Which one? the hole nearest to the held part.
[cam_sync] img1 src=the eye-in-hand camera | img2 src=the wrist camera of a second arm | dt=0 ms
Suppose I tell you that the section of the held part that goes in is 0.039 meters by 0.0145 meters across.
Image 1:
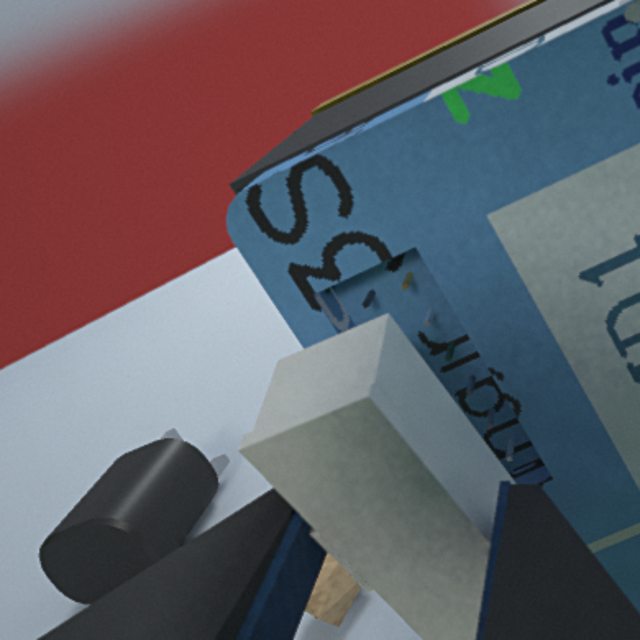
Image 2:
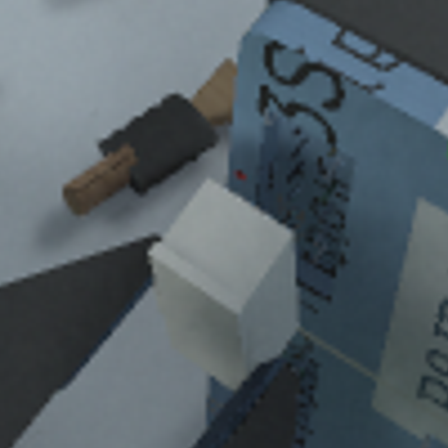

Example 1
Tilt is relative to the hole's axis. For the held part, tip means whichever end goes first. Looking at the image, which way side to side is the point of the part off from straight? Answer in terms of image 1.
Left

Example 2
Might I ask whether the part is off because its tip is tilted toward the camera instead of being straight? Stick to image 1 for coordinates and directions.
Yes

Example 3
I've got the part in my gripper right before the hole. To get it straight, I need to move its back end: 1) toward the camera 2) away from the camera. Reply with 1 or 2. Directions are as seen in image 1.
1

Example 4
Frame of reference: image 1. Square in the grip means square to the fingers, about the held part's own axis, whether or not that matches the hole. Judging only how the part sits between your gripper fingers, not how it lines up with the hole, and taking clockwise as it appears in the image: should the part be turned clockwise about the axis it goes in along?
Yes

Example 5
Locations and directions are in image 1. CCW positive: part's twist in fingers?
+24°

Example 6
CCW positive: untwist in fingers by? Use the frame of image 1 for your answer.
-24°

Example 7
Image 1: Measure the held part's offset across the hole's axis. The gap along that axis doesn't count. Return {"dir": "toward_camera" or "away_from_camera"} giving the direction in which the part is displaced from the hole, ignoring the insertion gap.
{"dir": "away_from_camera"}
